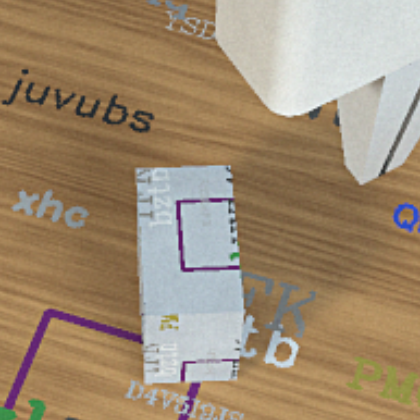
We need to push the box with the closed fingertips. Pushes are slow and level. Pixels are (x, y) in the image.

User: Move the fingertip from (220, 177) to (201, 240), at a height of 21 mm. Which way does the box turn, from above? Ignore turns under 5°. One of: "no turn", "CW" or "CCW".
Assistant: no turn
